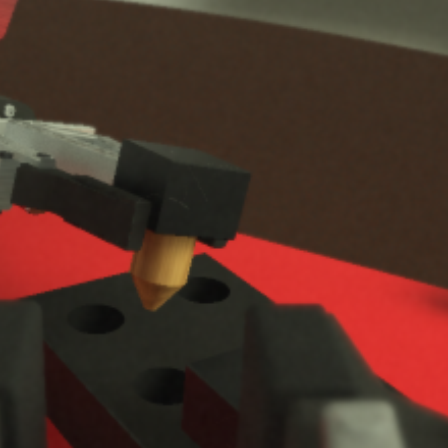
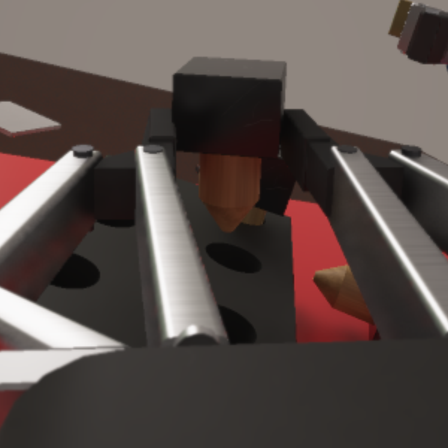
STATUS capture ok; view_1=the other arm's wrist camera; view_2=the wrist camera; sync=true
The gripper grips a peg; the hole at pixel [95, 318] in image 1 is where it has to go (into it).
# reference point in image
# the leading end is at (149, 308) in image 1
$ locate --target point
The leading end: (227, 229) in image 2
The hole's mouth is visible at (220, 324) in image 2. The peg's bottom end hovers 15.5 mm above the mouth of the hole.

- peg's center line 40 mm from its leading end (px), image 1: (179, 182)
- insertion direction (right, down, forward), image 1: [-0.04, 0.90, 0.43]
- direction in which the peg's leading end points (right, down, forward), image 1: [-0.22, 0.95, 0.22]
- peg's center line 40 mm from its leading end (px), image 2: (232, 97)
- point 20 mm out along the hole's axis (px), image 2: (244, 254)
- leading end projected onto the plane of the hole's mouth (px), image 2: (211, 276)
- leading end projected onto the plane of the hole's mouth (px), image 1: (147, 350)

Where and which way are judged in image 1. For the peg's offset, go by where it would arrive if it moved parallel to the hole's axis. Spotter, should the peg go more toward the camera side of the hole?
No

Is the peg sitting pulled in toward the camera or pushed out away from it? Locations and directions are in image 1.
Pulled in toward the camera, 18.4 mm.

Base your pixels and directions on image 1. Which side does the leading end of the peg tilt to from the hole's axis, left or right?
left

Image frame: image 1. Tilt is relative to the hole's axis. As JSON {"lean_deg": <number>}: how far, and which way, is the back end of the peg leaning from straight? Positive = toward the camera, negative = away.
{"lean_deg": -12.1}

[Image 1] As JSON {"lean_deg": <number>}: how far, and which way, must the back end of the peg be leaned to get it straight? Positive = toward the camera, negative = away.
{"lean_deg": 12.1}

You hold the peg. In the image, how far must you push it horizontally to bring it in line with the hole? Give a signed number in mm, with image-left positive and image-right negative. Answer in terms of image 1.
+17.2 mm

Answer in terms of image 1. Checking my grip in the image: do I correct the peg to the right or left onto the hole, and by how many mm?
Left, 17.2 mm

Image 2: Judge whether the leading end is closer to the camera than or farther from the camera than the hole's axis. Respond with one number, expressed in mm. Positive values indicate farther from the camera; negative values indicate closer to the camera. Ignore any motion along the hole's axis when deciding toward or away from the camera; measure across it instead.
+24.3
